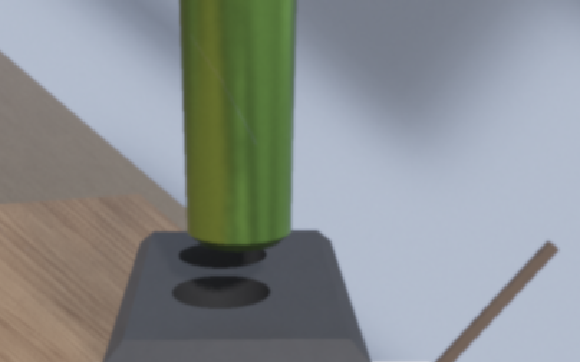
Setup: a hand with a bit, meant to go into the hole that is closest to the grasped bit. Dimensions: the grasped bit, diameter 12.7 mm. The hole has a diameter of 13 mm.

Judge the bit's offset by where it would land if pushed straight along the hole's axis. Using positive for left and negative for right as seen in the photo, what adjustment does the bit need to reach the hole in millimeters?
+2 mm
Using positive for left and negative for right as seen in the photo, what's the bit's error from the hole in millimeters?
-2 mm
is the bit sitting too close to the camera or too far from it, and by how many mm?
too close to the camera, 5 mm
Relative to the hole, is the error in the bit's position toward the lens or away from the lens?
Toward the lens
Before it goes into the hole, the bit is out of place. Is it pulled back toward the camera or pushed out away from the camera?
Pulled back
